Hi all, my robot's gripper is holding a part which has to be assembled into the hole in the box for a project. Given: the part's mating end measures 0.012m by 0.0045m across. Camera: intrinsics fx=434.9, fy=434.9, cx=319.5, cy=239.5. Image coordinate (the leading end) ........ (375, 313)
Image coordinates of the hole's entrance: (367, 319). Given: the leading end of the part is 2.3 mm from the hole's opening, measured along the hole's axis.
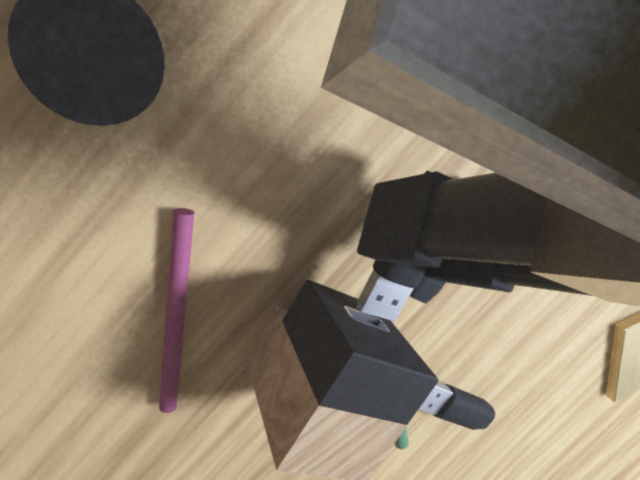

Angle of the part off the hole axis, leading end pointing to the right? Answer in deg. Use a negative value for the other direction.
5

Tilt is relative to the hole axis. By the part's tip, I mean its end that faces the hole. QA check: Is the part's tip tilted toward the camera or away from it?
The tip is tilted 4° away from the camera.

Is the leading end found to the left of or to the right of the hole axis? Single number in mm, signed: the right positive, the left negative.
1

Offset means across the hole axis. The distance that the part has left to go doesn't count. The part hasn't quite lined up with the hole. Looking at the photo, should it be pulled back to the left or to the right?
It should be pulled back to the left.

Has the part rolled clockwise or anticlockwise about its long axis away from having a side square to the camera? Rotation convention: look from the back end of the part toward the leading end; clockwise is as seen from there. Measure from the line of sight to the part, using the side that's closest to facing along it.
anticlockwise

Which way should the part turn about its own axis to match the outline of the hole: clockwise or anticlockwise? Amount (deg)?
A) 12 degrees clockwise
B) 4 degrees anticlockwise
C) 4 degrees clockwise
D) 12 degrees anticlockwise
B

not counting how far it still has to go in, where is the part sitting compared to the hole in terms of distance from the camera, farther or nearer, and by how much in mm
farther, 2 mm

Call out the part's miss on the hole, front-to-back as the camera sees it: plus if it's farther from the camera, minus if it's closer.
+2 mm

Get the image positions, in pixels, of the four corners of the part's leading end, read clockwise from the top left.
(355, 304), (389, 313), (395, 321), (360, 312)

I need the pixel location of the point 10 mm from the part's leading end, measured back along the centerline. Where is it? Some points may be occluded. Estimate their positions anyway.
(390, 283)

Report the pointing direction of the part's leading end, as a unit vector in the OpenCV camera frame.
[-0.41, 0.88, 0.26]

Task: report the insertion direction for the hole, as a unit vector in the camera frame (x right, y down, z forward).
[-0.50, 0.84, 0.21]

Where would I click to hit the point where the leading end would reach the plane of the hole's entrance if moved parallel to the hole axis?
(371, 319)

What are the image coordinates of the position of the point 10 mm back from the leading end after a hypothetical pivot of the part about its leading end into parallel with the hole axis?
(393, 284)

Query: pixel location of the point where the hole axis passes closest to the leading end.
(371, 312)

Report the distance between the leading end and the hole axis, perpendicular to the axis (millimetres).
2
